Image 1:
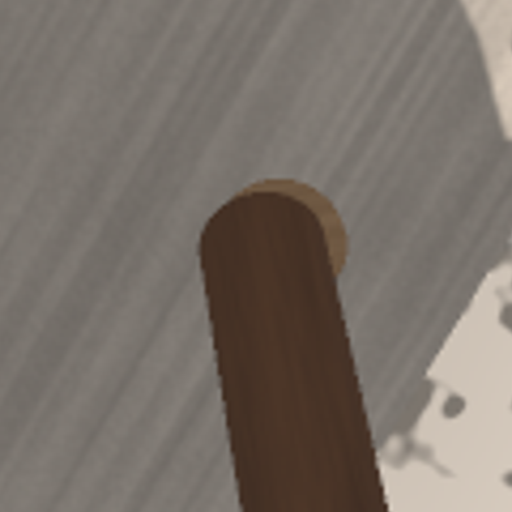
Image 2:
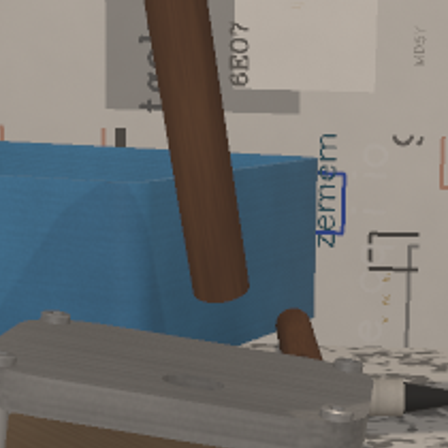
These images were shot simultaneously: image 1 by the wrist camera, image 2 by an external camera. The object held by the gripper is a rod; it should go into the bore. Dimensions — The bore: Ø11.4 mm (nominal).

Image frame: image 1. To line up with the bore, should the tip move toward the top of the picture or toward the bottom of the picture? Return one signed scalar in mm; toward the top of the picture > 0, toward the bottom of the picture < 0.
-2.7

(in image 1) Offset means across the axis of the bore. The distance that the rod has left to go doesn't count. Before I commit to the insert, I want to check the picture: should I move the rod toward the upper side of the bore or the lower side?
Move it toward the lower side in the picture.

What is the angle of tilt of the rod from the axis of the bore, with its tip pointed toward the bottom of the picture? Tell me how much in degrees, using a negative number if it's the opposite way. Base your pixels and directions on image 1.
-22

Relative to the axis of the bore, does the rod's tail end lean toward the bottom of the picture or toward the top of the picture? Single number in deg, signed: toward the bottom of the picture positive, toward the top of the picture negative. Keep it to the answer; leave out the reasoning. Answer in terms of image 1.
22

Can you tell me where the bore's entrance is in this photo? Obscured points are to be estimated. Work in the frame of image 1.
(280, 245)

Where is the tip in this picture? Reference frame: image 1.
(262, 246)

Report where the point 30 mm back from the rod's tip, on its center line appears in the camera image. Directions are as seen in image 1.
(306, 471)

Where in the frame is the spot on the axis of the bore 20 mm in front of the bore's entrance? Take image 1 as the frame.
(254, 287)

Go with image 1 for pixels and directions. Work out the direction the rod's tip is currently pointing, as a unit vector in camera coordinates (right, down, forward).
[-0.18, -0.59, 0.79]

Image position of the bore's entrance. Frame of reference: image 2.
(193, 381)

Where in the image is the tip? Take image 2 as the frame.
(221, 288)

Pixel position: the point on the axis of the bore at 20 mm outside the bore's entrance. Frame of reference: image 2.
(208, 270)

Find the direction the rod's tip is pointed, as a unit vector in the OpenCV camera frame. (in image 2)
[0.10, 0.80, 0.59]

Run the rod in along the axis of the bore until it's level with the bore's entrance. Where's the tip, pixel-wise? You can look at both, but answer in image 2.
(208, 383)

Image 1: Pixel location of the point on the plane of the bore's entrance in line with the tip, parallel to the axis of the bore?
(284, 213)
